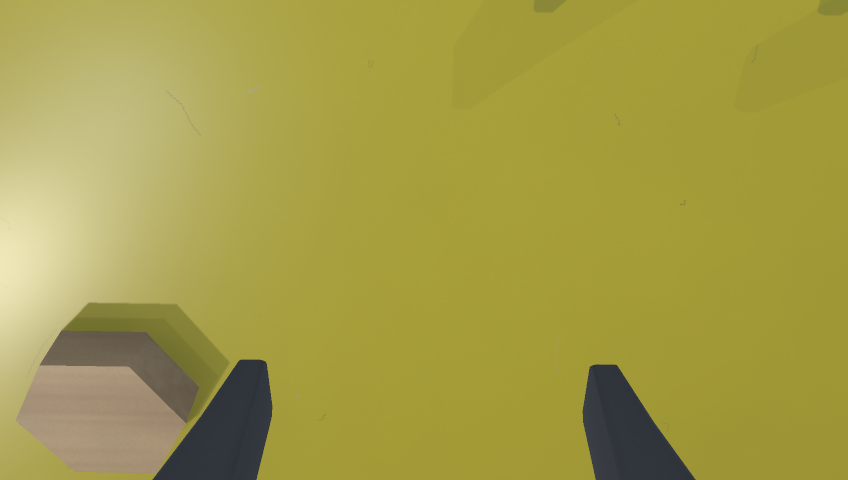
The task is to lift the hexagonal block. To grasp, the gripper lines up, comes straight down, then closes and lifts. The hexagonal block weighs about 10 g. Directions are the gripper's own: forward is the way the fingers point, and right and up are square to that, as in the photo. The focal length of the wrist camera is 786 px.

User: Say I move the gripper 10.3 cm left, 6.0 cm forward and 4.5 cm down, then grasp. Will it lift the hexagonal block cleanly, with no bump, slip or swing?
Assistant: No.

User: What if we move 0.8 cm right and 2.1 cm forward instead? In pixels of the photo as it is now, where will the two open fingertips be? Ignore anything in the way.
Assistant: (332, 307) and (610, 310)

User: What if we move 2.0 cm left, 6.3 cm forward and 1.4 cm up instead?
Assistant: (222, 136) and (455, 139)

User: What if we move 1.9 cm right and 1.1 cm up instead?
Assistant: (383, 334) and (716, 338)

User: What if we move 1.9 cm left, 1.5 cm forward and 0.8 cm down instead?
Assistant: (185, 358) and (464, 362)

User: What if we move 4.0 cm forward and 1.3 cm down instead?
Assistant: (308, 301) and (548, 304)
